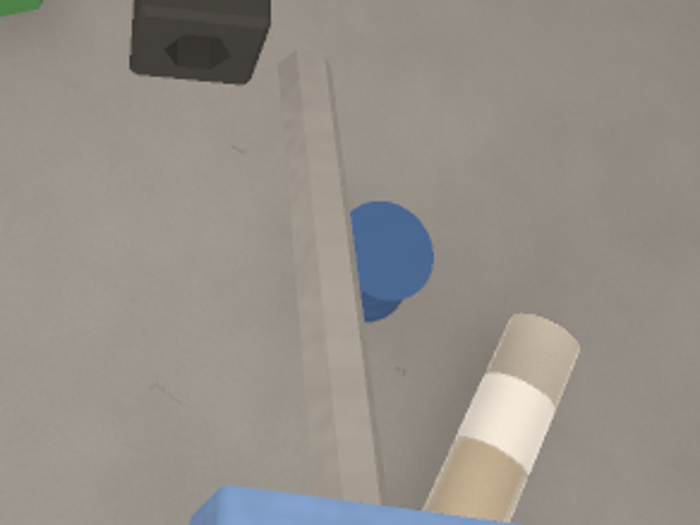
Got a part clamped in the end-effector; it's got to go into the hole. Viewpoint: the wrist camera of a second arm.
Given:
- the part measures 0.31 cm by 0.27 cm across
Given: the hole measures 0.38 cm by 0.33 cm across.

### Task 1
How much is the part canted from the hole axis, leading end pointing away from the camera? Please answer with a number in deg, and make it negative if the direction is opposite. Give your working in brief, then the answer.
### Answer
If it were straight, the part would be seen about 57° from end-on
It's seen about 49° from end-on
Its back end leans 57 - 49 = 8° toward the camera, so its leading end points away from the camera
Final answer: 8
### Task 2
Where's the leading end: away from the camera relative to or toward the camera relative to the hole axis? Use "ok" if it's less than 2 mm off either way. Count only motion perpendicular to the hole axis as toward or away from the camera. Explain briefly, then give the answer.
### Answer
Leading end at [304, 64], hole at [197, 52]
Gap along the axis ≈ 0.3 mm
Pushed straight in, it lands at [304, 59]
Its miss has a component of 7.8 px away from the camera
Scale that way ≈ 9.98 px/mm
Offset = 7.8 / 9.98 = 0.8 mm
Final answer: ok
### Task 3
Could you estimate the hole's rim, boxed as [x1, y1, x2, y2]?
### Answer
[165, 34, 230, 69]
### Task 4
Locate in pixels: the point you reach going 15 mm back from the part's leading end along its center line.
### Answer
[330, 308]
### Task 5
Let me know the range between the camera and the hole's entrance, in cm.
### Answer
5.4 cm
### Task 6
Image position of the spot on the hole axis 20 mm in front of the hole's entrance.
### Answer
[188, 424]
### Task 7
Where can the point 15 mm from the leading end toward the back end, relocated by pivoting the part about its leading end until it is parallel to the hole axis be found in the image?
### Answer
[315, 326]
